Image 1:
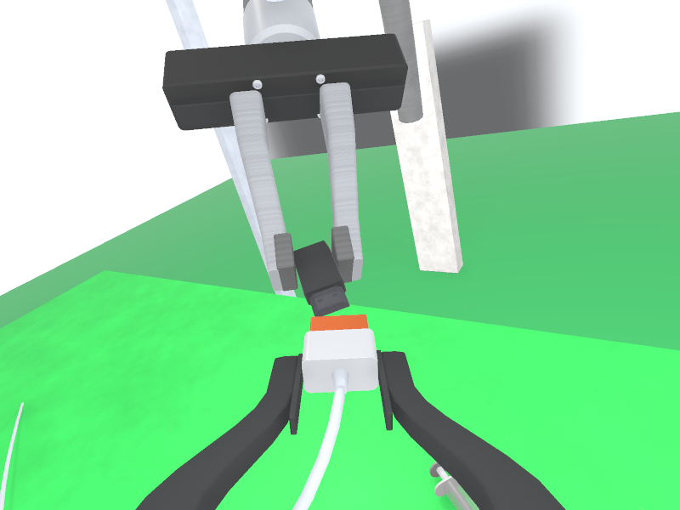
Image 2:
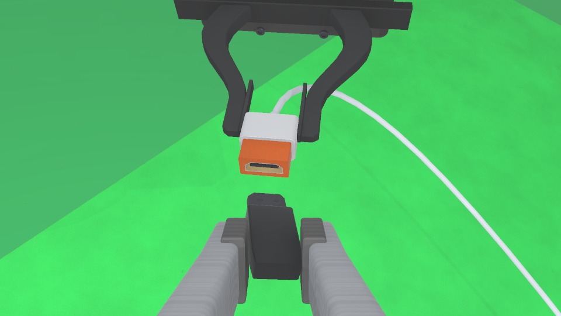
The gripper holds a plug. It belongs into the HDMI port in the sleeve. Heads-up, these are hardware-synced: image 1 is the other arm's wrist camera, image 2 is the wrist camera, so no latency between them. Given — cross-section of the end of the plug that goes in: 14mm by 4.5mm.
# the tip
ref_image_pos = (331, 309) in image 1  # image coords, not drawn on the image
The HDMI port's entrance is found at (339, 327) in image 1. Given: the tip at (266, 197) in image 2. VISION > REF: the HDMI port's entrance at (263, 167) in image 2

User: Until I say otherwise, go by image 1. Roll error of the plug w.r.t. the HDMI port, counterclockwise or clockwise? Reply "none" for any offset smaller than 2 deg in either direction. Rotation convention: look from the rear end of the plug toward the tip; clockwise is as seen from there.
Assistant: Clockwise
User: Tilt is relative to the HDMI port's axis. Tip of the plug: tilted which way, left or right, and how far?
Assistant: 15.1° to the right
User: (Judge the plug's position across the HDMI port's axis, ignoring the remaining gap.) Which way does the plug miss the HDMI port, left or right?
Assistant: left
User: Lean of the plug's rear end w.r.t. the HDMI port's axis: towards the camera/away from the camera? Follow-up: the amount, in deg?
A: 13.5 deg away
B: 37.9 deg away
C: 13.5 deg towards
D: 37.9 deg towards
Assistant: C
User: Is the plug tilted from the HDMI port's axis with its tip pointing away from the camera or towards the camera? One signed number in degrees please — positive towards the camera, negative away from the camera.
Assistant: -13.5
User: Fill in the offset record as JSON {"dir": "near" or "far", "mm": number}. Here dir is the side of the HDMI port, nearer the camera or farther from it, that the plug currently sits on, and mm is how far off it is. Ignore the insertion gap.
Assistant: {"dir": "far", "mm": 1.3}
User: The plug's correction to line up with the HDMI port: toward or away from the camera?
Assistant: Toward
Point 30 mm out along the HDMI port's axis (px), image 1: (338, 284)
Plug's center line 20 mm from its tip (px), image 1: (319, 275)
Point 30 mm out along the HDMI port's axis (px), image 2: (251, 233)
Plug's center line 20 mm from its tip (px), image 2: (271, 235)
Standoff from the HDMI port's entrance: 13.4 mm
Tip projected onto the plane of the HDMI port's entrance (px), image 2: (271, 170)
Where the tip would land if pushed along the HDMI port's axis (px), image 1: (331, 330)
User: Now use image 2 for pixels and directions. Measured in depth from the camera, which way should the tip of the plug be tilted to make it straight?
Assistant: Toward the camera
